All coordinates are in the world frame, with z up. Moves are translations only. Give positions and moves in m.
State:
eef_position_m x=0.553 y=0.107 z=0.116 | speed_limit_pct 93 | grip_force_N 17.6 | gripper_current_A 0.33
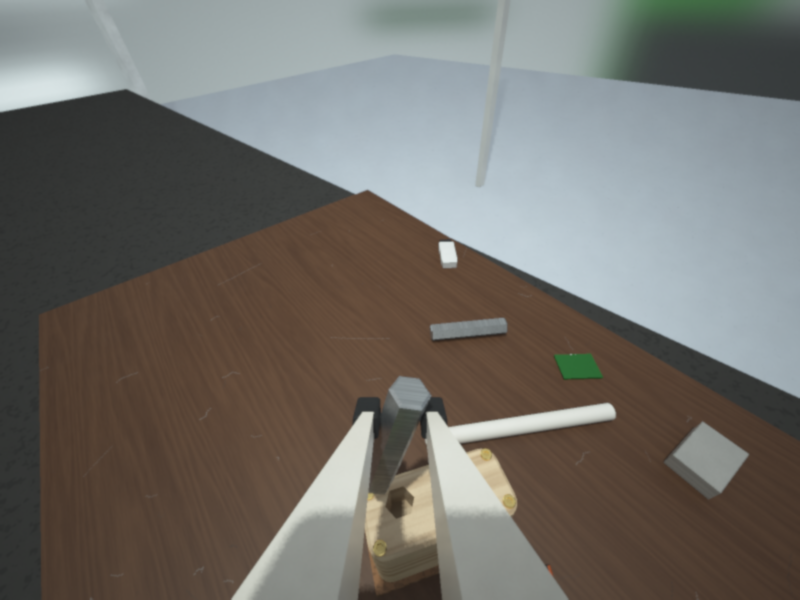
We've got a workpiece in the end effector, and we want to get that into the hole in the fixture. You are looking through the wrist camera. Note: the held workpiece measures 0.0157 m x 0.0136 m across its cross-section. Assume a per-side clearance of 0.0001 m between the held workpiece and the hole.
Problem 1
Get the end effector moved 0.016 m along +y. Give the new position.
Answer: x=0.553 y=0.123 z=0.116
